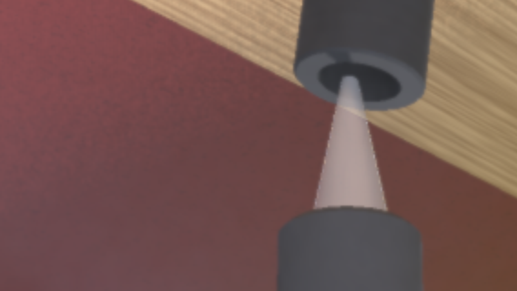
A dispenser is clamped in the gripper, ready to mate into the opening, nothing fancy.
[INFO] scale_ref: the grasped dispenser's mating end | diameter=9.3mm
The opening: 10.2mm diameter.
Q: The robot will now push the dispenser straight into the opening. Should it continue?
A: Not yet. Tilt the dispenser's tail end 6 degrees left and 2 degrees away from the camera, pivoting on its tip. Move the dispenser 1.2 mm right and 3.0 mm away from the camera. Then guide it straight in.
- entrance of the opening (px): (359, 82)
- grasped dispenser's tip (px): (350, 80)
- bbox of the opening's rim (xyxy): [317, 62, 401, 101]
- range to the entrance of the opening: 17.3 cm
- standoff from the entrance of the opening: 1.4 mm
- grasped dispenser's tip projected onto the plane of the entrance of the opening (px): (351, 69)
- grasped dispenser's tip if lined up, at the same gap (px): (358, 92)
